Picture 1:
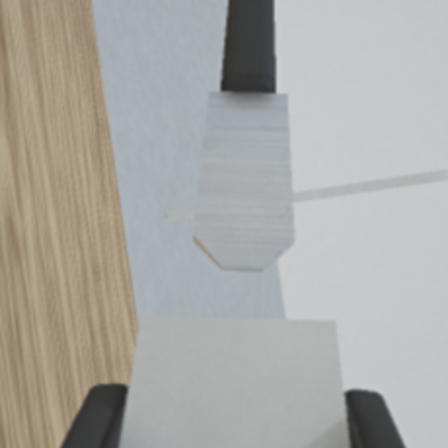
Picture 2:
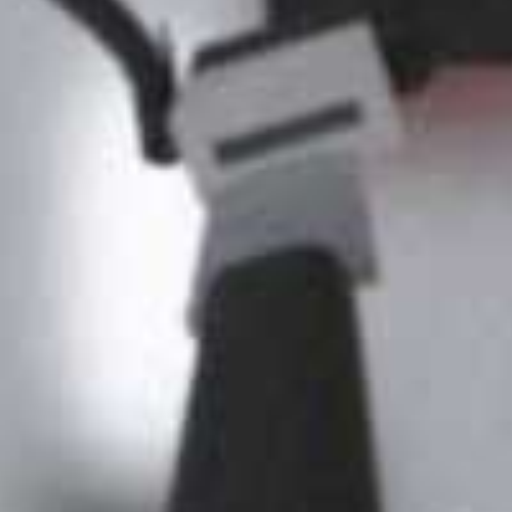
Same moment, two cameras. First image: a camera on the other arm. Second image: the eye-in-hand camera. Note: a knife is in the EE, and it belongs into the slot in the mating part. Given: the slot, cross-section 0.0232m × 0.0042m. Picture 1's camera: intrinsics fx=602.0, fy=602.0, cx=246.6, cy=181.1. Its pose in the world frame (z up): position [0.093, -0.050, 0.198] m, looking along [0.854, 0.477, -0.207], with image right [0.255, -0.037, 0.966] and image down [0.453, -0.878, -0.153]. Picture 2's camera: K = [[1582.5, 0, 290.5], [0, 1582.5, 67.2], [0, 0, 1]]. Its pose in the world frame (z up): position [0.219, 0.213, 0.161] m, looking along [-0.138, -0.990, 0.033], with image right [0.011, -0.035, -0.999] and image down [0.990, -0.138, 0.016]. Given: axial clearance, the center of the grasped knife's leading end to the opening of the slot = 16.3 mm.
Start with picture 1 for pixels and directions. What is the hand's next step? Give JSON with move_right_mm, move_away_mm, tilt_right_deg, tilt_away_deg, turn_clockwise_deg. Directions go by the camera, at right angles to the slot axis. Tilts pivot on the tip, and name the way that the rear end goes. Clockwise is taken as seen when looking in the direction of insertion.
{"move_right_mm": -0.6, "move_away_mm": -0.6, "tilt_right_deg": 0, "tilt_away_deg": 0, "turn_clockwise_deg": 0}
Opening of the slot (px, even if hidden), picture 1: (238, 340)
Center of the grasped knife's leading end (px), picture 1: (242, 269)
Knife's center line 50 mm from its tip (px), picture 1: (247, 116)
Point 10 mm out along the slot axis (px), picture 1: (239, 294)
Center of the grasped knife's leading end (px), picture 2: (285, 164)
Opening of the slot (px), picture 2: (287, 133)
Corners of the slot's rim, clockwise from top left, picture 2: (209, 143), (357, 98), (365, 124), (218, 169)
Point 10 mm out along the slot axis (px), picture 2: (287, 149)
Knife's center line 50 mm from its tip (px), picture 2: (282, 275)
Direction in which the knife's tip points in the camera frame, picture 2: [0.00, -0.18, 0.98]
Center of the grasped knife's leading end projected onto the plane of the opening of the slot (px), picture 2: (285, 138)
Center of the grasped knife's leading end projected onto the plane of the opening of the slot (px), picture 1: (241, 342)
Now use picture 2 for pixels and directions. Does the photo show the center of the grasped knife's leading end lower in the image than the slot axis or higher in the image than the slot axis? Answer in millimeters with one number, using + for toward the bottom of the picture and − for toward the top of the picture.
1
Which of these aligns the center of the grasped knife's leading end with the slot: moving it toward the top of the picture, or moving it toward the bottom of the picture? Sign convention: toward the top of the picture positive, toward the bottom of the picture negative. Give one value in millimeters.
1
